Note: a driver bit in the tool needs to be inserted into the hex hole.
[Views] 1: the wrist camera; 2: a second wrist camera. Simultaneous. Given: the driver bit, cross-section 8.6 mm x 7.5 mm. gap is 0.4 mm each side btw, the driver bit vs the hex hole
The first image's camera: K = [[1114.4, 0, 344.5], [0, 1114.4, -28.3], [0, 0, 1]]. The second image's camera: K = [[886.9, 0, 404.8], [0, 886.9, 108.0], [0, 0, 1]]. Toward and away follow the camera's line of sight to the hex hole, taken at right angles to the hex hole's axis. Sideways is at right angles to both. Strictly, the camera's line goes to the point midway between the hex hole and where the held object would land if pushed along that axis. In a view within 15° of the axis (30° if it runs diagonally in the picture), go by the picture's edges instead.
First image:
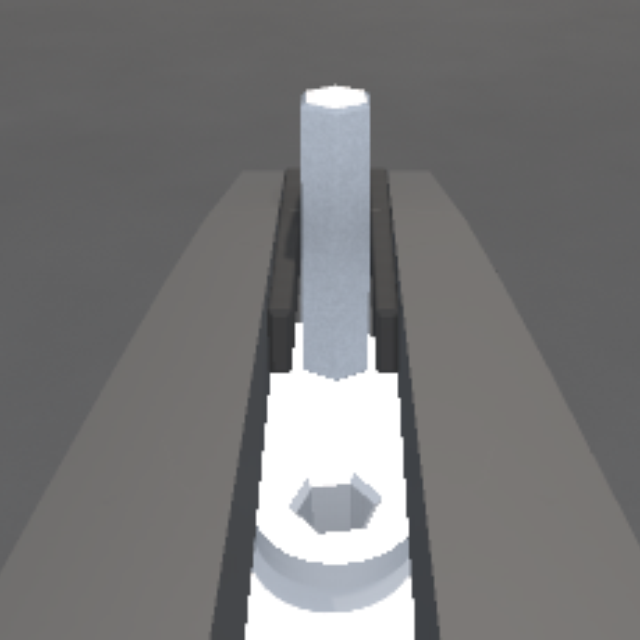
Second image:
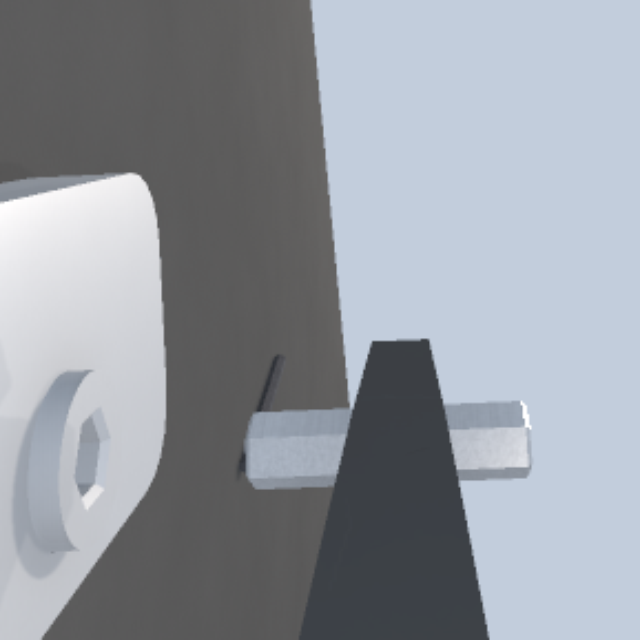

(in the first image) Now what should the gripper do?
Twist the driver bit 21.2° clockwise, as seen from its back end. Then guide it straight in.
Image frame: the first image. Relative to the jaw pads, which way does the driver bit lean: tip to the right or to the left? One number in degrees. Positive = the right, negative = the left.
0.0
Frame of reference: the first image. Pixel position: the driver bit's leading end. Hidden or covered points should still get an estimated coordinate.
[336, 362]
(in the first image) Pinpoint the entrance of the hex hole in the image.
[336, 501]
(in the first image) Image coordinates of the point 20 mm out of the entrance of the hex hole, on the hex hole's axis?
[335, 351]
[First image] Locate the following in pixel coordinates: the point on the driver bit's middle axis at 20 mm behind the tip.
[335, 202]
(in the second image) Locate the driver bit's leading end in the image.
[250, 451]
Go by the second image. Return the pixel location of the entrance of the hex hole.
[93, 456]
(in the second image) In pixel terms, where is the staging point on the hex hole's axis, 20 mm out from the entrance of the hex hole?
[262, 449]
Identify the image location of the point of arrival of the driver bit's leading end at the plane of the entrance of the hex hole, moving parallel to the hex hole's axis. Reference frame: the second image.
[93, 457]
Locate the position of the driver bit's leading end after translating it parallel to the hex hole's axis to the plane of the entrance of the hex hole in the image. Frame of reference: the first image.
[336, 502]
